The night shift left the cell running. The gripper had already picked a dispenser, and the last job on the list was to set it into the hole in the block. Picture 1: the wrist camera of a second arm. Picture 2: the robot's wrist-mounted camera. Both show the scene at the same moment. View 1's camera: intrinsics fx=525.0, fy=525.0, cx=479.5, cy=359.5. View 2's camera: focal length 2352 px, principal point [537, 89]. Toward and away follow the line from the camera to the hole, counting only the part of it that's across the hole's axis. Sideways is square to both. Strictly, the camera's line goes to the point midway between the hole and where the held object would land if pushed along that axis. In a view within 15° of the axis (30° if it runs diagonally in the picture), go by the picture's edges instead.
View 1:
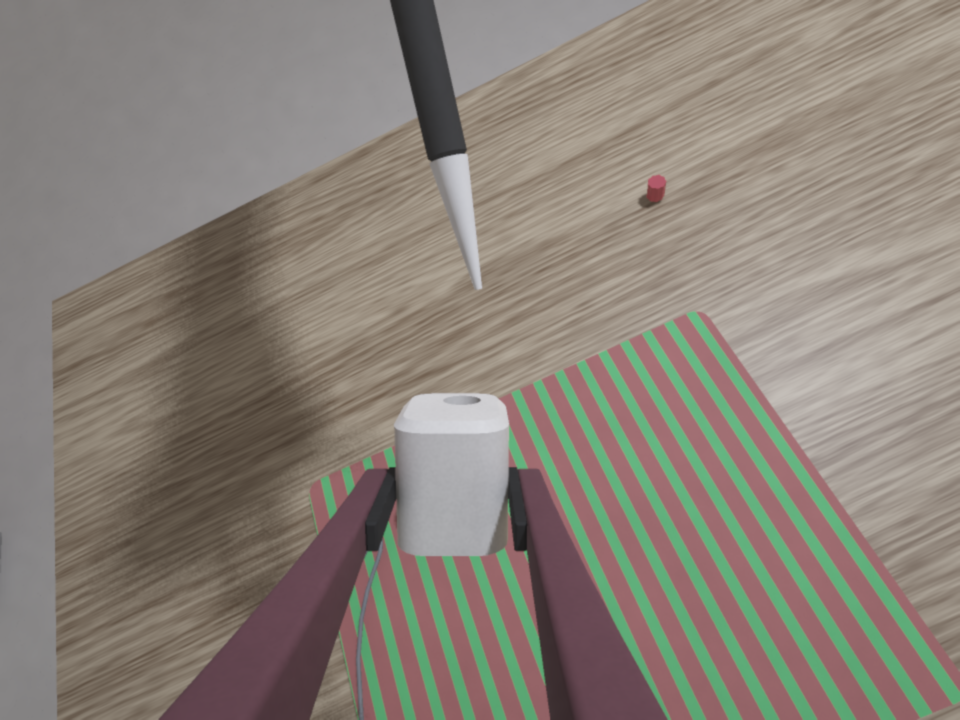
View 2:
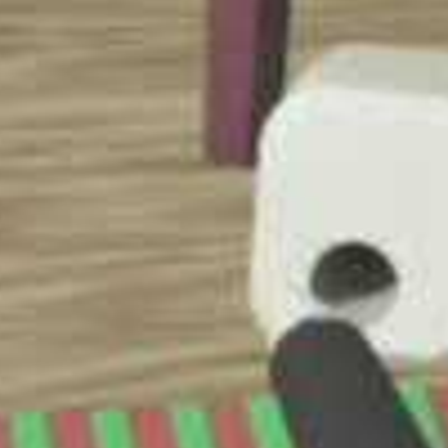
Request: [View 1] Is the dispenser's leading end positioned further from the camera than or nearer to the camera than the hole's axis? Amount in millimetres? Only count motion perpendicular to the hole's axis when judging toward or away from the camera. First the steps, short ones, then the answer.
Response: View 1: tip at [478, 289], hole at [462, 400]
View 2: tip at [284, 288], hole at [353, 284]
Let g be the gap along the axis, d the offset away from view 1's camera, and s the offset to the right in view 1
s ≈ 4.0 mm
In view 1 it looks 25.4 mm out along the axis: 0.97 g + 0.24 d = 25.4
In view 2 it looks 2.5 mm out along the axis: 0.28 g + 0.92 d + 0.28 s = 2.5
Solving: g = 27.9 mm, d = -7.0 mm
Answer: 7.0 mm nearer

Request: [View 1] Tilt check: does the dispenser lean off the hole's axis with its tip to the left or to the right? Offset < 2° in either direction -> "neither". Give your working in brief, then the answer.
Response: Tip at [478, 289]
50 mm back along its center line: [424, 53]
If it were straight, that would be at [478, 52]
The difference has a component of 53.8 px to the left
At about 4.76 px/mm, that's 53.8 / 4.76 = 11.3 mm
Its back end leans asin(11.3 / 50) = 13° that way, so its tip points to the right
Answer: right

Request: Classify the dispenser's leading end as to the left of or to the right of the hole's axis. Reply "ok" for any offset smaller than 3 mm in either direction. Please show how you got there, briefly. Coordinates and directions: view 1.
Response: Tip at [478, 289], hole at [462, 400]
Gap along the axis ≈ 27.9 mm
Pushed straight in, it lands at [478, 407]
Its miss has a component of 16.3 px to the right
Scale that way ≈ 4.09 px/mm
Offset = 16.3 / 4.09 = 4.0 mm
Answer: right

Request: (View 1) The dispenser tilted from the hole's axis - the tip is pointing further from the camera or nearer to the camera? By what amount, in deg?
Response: 3° further
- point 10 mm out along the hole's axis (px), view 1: [461, 360]
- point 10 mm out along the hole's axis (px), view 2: [343, 310]
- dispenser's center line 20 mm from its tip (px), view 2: [308, 339]
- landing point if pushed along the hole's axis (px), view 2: [319, 218]
